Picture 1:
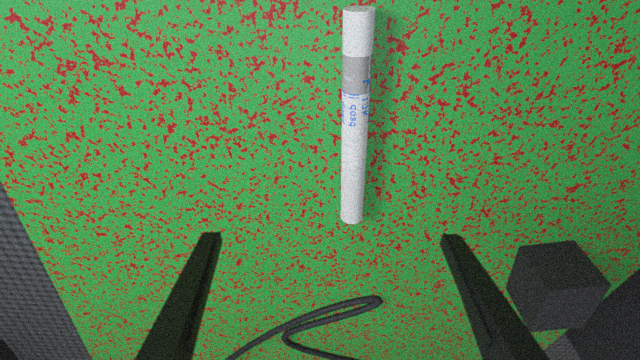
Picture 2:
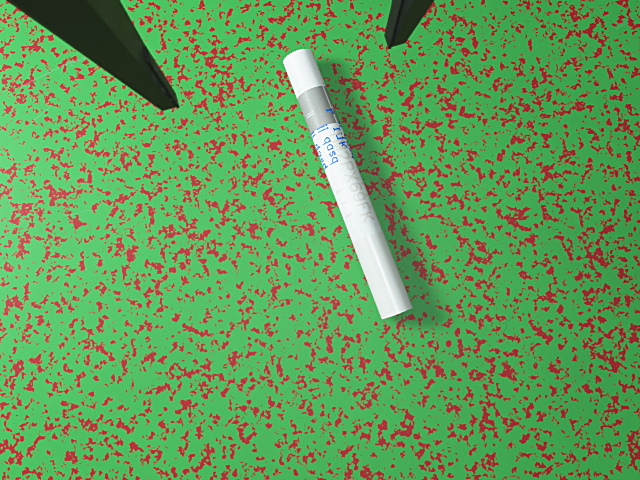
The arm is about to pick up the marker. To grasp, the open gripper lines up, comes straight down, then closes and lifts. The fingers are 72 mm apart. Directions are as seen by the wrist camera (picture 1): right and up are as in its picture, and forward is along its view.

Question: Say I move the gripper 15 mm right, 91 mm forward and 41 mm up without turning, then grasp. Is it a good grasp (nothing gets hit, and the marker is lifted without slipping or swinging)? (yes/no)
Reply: no

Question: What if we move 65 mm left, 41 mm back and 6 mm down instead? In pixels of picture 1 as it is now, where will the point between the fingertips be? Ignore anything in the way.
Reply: (22, 299)

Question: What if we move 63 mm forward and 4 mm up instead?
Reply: (328, 208)

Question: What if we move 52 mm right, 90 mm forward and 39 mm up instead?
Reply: (414, 145)

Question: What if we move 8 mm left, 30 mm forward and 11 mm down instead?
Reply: (310, 250)
